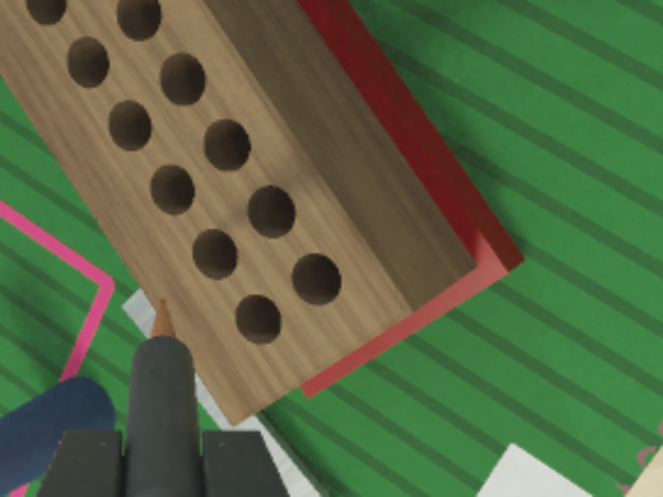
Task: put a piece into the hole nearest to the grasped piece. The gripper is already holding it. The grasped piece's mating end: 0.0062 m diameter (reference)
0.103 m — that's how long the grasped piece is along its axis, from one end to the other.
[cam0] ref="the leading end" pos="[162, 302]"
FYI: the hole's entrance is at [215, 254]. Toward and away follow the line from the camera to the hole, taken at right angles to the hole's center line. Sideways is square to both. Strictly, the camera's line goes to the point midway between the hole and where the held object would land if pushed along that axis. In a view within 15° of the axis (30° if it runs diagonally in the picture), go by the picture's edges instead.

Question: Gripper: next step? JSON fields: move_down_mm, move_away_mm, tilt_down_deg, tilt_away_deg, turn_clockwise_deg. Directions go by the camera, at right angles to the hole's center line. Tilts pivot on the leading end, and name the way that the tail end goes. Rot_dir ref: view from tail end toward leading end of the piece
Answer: {"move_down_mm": -4.1, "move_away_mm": -0.2, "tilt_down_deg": -12, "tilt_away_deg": 28, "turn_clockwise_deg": 0}

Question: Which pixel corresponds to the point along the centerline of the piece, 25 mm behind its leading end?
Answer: [162, 338]

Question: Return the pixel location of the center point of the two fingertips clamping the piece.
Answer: [162, 465]

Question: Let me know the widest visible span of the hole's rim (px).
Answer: 52

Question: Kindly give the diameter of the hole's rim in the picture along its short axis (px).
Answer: 45

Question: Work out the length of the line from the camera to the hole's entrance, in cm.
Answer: 25.4 cm

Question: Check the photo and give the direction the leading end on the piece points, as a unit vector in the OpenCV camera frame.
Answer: [0.00, -0.25, 0.97]

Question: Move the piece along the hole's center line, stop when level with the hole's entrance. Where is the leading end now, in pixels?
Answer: [222, 273]

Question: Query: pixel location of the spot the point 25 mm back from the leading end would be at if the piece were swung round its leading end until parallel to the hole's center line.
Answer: [87, 337]
